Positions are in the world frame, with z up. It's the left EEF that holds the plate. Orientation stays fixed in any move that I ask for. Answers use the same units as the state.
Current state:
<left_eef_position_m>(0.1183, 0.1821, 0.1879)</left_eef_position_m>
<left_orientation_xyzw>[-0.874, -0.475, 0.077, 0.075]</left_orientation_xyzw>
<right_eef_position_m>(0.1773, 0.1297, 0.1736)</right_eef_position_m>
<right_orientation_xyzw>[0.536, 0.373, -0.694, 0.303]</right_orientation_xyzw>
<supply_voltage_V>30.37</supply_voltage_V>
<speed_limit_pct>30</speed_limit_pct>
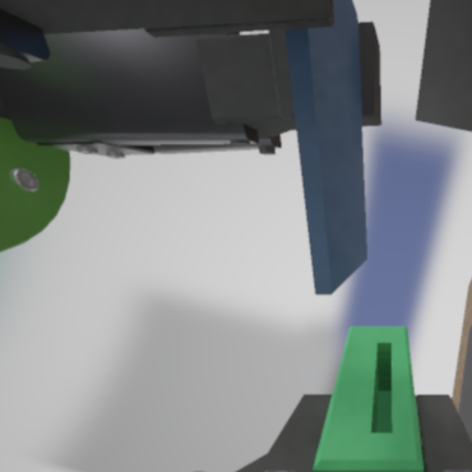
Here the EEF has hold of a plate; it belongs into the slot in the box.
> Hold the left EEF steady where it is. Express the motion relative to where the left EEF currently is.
(0.0000, 0.0000, 0.0000)
